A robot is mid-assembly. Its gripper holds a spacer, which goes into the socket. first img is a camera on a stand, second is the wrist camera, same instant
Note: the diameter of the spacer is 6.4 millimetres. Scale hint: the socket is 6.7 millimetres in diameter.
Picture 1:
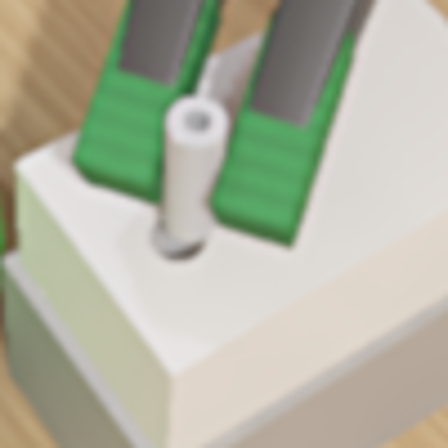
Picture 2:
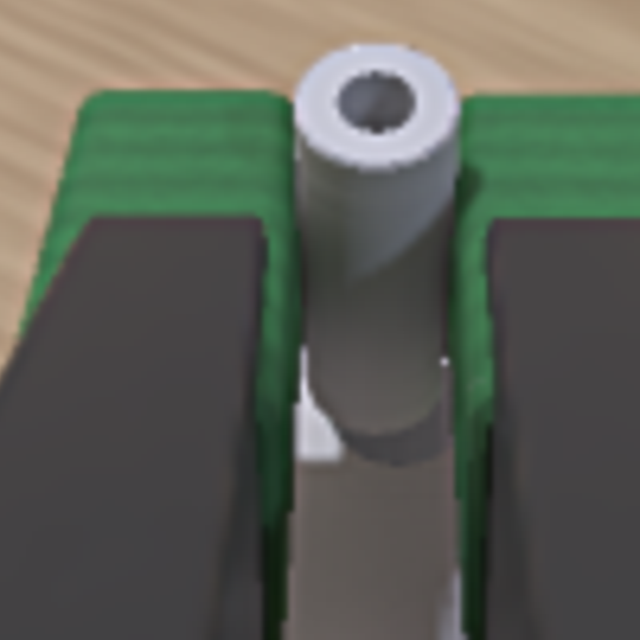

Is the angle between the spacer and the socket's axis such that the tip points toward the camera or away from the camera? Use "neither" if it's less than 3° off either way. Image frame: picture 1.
neither

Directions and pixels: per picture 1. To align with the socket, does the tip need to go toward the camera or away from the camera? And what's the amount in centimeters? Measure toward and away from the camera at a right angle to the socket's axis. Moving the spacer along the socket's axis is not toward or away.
0.0 cm
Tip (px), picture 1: [190, 217]
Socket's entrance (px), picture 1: [178, 237]
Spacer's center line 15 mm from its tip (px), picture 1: [195, 142]
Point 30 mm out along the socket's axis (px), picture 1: [187, 86]
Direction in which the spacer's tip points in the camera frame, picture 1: [-0.03, 0.67, 0.74]
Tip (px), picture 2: [375, 374]
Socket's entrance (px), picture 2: [397, 405]
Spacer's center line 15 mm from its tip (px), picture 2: [376, 167]
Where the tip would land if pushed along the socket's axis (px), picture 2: [375, 418]
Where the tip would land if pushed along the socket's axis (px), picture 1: [189, 234]

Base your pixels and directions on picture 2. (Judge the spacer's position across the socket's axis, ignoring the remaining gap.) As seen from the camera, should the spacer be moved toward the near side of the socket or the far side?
far

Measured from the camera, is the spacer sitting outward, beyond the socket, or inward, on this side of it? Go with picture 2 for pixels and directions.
Inward
